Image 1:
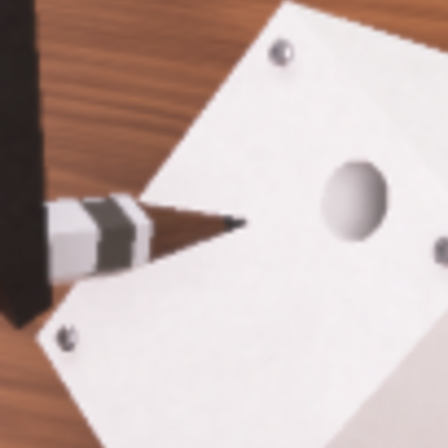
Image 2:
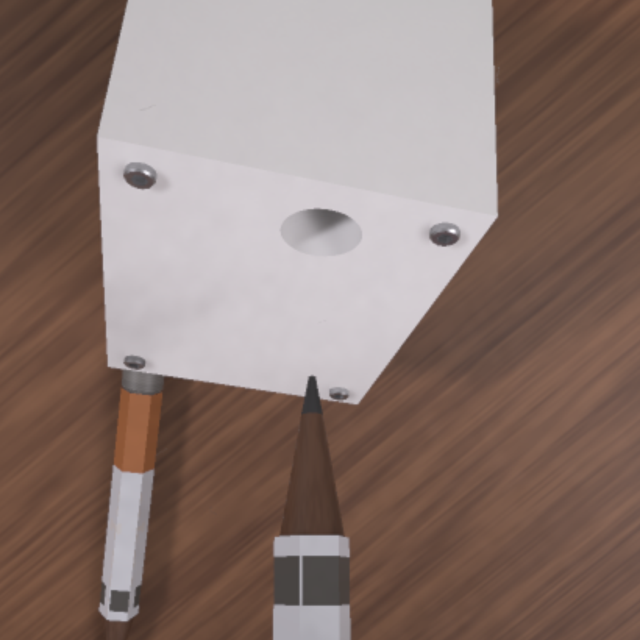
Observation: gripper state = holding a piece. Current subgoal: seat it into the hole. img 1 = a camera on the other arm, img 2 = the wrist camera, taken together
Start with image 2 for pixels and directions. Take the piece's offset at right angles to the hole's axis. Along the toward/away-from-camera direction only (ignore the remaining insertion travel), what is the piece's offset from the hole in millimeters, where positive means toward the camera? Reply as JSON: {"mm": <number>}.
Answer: {"mm": -5.8}
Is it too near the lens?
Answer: No
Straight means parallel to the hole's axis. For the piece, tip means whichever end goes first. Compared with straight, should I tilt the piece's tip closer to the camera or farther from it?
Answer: Farther from the camera.
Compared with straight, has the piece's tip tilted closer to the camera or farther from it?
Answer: Closer to the camera.
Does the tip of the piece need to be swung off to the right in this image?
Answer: Yes.
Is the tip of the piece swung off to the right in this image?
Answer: No.
